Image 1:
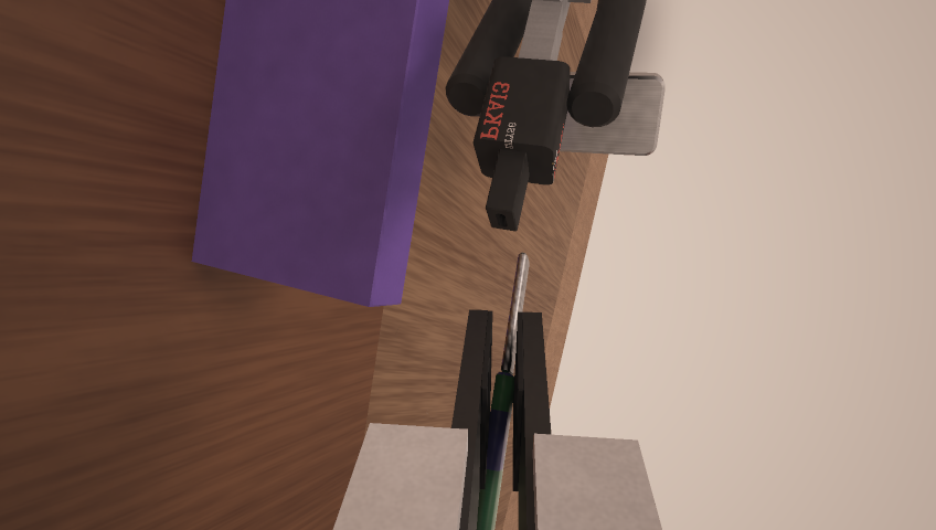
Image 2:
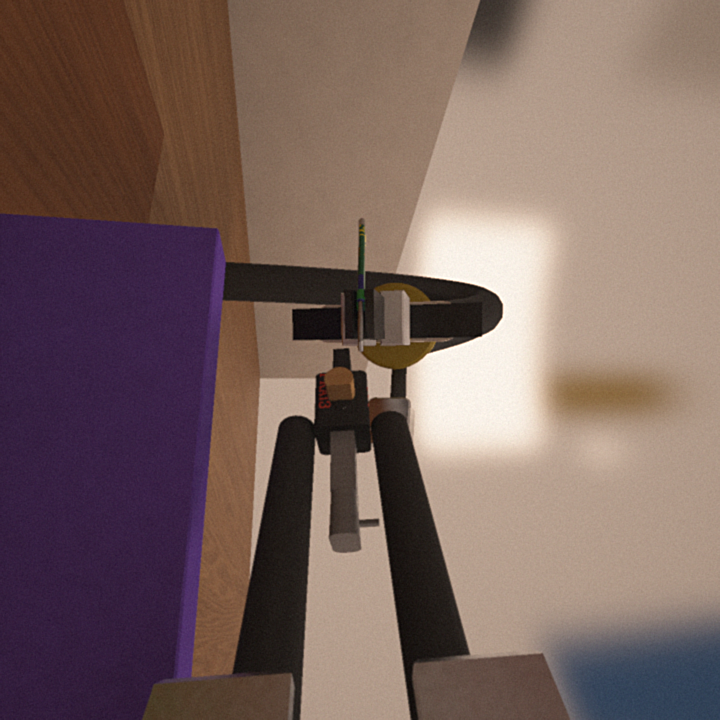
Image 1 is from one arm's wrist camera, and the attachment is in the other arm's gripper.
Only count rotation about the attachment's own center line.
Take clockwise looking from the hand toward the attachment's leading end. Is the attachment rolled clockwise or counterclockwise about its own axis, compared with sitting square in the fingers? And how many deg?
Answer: counterclockwise, 3.7 degrees
